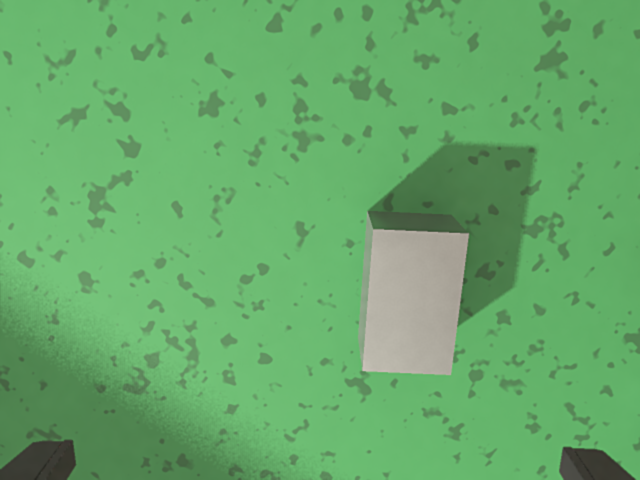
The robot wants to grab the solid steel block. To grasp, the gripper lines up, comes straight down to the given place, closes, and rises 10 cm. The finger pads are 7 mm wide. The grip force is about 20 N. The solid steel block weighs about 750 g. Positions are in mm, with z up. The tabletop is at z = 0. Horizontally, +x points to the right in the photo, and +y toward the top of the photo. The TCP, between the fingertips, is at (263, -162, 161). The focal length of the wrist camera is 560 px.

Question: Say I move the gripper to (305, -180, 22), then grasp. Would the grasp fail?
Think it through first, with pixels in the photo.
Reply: Open fingertips: (294, 294) and (524, 297)
Their height above the table: 22 mm
Way in: clear.
The fingers overlap it by 12 mm from their tips.
Width at the pads: 41 mm
Once gripped, the pads press on it head-on.
Weight: about 750 g
Center of mass: (408, 290), 2 mm horizontally from the middle of where it's gripped
The pads can hold that.
Answer: No

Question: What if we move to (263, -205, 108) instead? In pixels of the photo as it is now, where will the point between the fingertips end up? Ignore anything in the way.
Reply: (319, 461)

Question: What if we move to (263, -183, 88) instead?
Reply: (319, 372)

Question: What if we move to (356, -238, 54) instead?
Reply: (530, 443)

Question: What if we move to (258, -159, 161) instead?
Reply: (293, 447)

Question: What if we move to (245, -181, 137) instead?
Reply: (251, 455)

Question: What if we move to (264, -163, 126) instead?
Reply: (322, 377)
